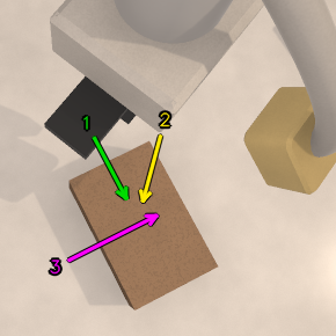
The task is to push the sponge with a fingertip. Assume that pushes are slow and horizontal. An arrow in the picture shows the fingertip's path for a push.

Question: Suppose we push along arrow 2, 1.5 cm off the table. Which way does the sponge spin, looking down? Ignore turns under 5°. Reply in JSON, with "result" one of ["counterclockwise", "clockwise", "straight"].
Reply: {"result": "counterclockwise"}
